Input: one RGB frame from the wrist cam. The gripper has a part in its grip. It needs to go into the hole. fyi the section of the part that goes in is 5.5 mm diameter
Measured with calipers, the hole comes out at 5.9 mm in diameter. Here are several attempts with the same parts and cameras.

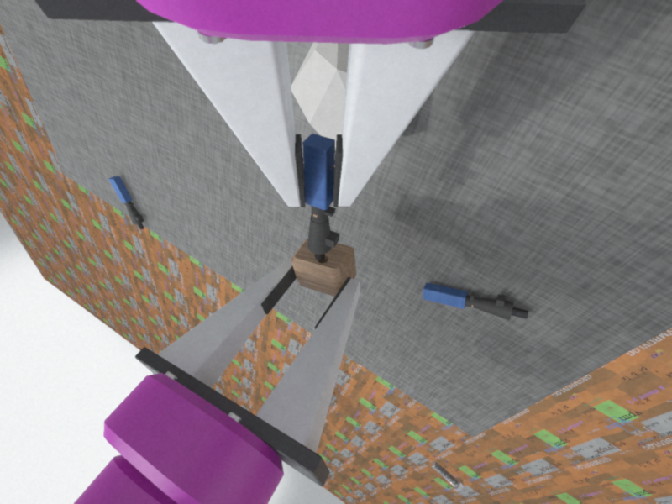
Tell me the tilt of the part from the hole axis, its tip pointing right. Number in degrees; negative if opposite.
-7.2

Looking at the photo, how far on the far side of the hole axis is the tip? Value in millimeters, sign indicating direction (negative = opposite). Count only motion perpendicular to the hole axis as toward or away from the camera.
0.3
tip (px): (319, 256)
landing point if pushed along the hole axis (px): (320, 259)
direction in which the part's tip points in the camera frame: [-0.03, 0.65, 0.76]

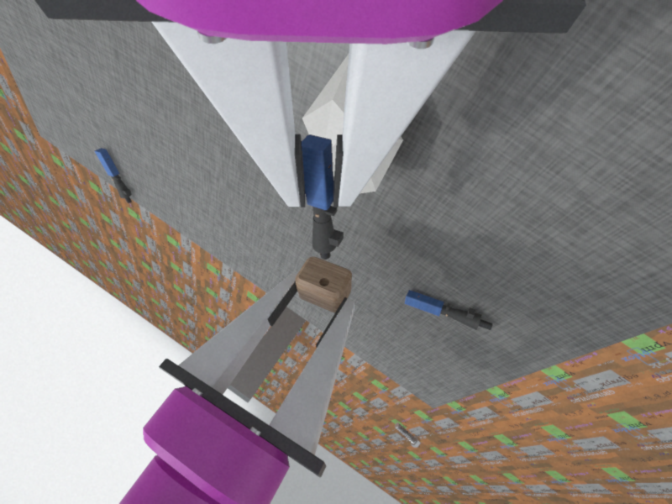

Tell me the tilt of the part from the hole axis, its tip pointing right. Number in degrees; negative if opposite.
0.8

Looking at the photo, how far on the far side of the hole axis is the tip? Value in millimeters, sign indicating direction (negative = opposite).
-1.2
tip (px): (325, 255)
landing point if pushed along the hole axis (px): (327, 283)
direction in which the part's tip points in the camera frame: [0.03, 0.63, 0.77]

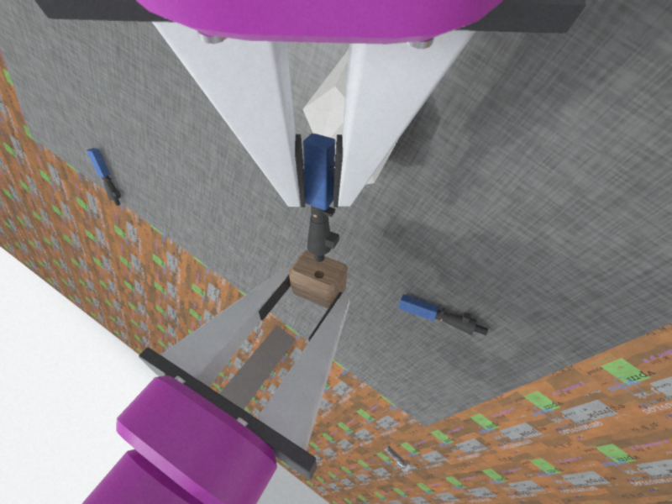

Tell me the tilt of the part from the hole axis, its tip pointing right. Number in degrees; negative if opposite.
-0.3

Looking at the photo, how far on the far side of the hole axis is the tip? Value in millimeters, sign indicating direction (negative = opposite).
-4.7
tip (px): (319, 258)
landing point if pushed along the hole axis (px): (319, 281)
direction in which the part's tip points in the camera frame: [-0.04, 0.67, 0.74]
